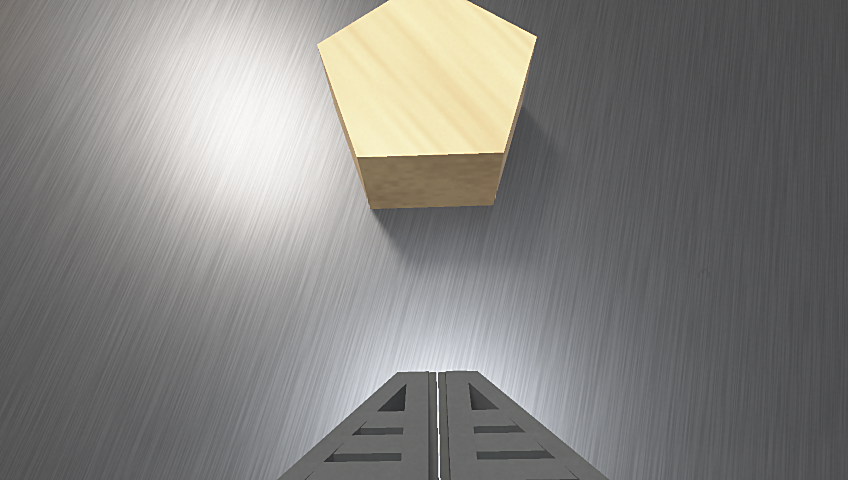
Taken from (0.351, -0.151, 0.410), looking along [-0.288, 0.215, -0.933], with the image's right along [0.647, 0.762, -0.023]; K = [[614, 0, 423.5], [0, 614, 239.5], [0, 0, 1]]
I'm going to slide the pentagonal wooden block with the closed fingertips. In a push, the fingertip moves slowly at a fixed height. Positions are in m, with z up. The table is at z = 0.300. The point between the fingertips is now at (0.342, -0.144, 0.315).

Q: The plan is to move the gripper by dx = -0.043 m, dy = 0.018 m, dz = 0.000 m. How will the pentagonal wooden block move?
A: It slides, and turns clockwise by about 15° (seen from above).

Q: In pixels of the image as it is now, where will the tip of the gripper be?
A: (356, 136)

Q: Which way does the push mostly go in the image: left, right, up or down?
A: up

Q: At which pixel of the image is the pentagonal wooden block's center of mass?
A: (428, 104)

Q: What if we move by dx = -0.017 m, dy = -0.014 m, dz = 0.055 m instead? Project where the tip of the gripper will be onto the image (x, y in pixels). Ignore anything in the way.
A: (118, 235)
